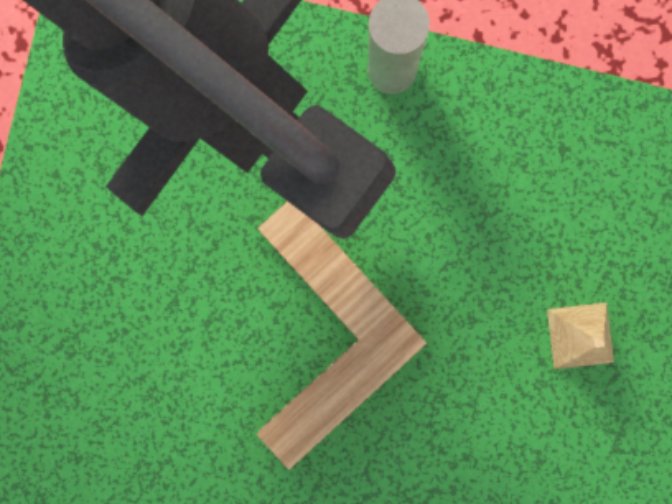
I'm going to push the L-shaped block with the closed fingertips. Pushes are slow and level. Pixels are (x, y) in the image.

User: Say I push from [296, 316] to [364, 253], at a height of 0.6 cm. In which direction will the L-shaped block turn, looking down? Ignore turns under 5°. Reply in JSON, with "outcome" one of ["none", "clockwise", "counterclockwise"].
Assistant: {"outcome": "clockwise"}
